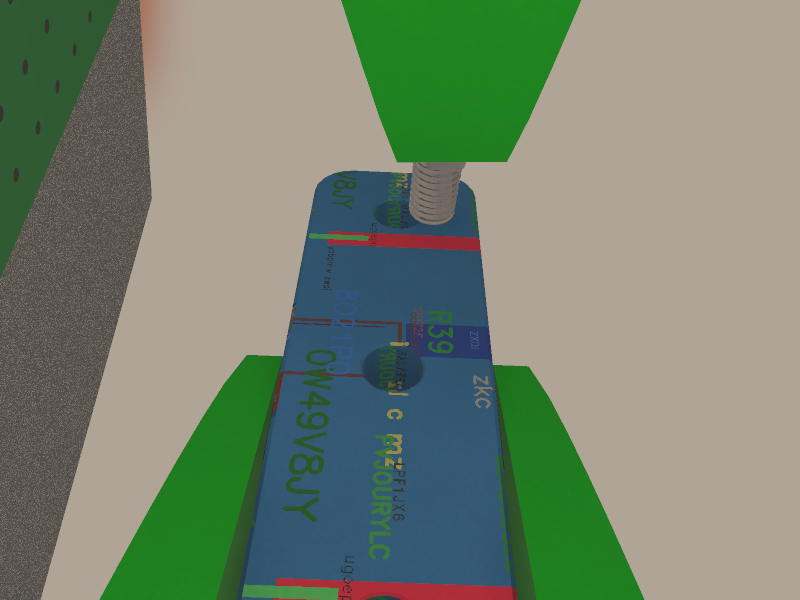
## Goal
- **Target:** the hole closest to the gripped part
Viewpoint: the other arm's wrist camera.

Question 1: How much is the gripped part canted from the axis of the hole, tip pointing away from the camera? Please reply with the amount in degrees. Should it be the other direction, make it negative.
5
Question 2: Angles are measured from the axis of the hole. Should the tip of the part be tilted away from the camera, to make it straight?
No
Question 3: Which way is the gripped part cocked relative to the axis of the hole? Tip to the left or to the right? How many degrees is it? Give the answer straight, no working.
2 degrees left
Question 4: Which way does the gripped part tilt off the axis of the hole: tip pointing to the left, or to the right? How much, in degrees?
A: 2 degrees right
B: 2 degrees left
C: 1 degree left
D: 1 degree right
B
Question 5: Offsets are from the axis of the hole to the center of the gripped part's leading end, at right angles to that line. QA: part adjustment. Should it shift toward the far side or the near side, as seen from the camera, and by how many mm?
Near side, 1 mm
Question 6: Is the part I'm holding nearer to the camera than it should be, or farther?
It's farther than it should be.
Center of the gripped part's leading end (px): (431, 210)
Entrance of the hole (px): (398, 212)
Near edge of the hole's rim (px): (397, 227)
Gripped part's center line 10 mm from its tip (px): (436, 172)
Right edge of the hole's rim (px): (422, 214)
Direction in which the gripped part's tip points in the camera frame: [-0.07, 0.66, 0.74]
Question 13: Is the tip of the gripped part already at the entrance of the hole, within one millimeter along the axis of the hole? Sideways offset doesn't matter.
Yes
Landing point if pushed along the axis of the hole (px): (431, 212)
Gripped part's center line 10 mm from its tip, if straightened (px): (434, 170)
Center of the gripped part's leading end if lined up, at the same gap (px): (398, 210)
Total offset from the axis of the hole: 7 mm
